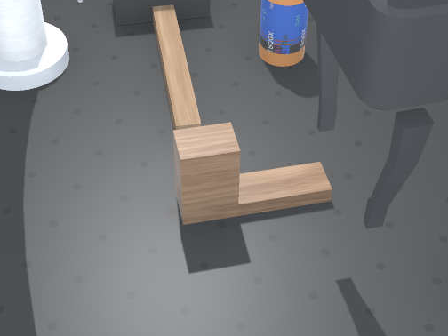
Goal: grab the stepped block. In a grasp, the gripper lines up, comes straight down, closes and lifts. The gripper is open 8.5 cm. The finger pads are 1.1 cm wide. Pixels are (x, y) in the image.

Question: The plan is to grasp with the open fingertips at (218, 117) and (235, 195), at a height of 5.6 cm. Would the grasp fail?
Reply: No.
